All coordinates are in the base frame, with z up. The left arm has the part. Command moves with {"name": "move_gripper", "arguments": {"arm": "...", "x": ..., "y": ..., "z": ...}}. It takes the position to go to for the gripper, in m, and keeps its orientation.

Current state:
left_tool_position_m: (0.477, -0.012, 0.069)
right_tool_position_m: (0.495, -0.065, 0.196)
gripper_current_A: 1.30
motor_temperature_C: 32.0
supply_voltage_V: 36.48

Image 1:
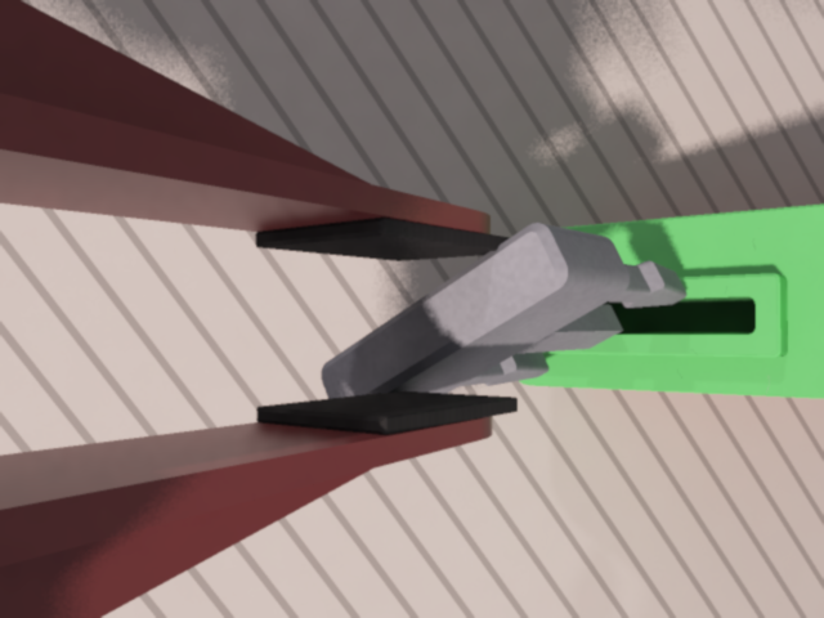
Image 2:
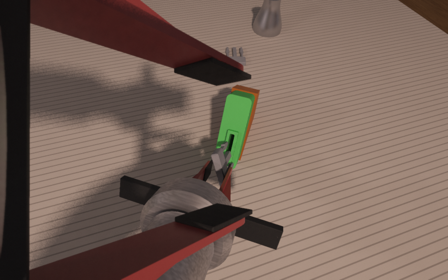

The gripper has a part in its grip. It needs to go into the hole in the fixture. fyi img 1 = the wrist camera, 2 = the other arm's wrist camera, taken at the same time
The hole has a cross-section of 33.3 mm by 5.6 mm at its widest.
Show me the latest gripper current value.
1.30 A
